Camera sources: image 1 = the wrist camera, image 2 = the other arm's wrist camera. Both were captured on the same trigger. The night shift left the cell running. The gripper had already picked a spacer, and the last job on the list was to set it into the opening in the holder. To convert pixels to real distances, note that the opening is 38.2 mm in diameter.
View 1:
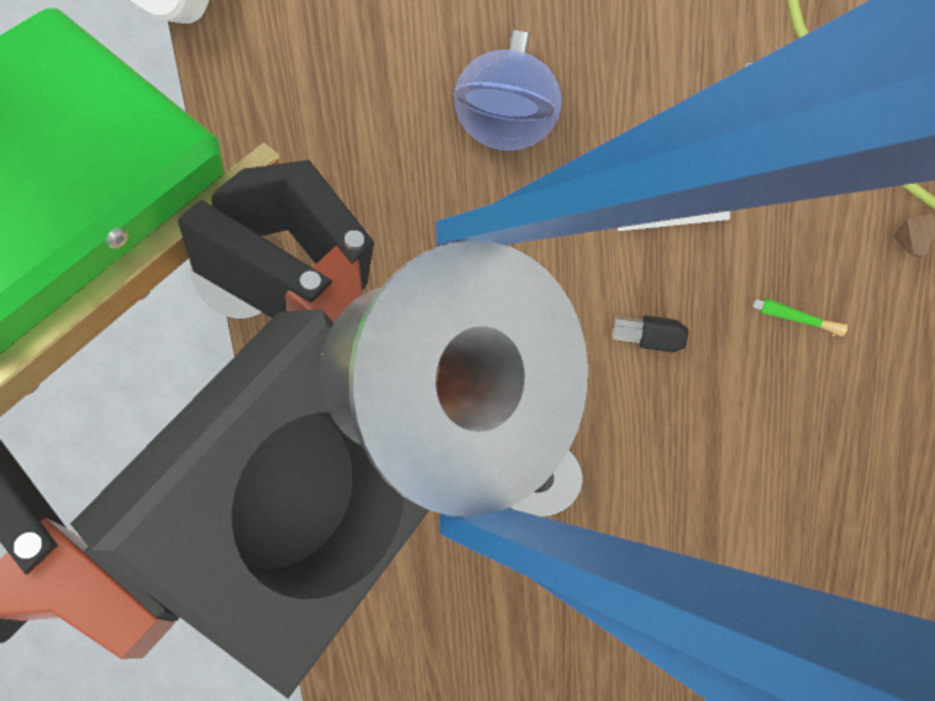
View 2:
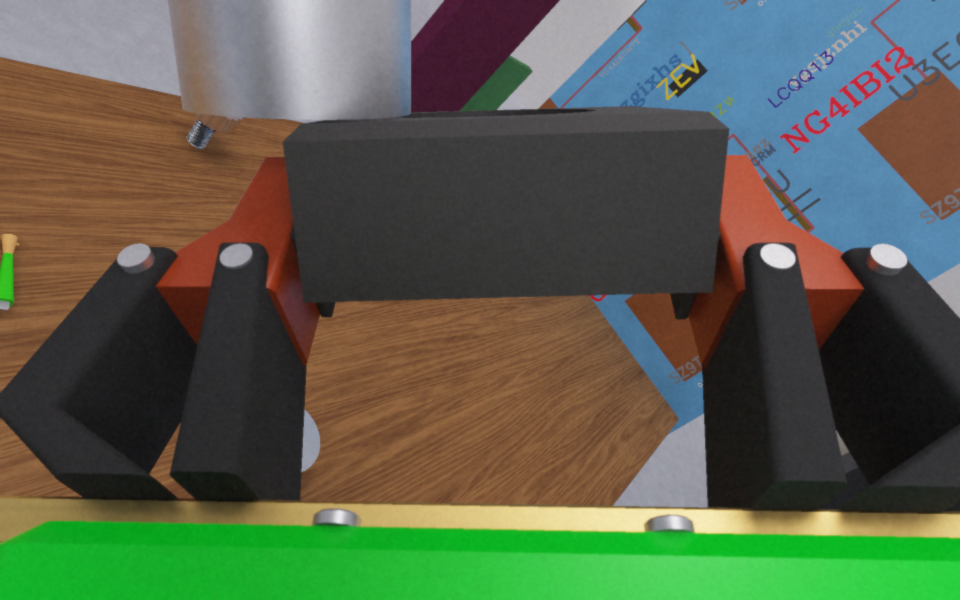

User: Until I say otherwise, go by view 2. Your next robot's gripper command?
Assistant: Tilt the spacer's back end 4° left and 3° away from the camera, pivoting on its leading end. Shift the spacer 32 mm right and 3 mm away from the camera. Then push it straight in.
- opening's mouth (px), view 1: (324, 504)
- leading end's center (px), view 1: (400, 369)
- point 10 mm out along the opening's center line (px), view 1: (346, 514)
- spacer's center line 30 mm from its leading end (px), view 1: (473, 378)
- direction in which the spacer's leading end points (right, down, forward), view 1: [-0.52, -0.03, 0.85]
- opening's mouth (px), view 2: (488, 112)
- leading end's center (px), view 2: (302, 109)
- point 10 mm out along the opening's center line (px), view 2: (487, 53)
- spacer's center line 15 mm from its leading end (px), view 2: (295, 11)
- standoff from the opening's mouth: 2 mm
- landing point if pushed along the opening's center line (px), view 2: (303, 119)
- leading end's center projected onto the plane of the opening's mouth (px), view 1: (396, 369)
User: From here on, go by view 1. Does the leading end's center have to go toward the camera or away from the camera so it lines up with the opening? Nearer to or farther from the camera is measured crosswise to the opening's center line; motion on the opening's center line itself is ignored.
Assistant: toward
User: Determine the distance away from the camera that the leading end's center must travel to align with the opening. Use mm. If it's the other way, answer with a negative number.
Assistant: -9
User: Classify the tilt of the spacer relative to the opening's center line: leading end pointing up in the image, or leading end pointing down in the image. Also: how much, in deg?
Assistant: up, 2°
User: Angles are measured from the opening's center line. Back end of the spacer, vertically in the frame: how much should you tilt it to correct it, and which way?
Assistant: 2°, up
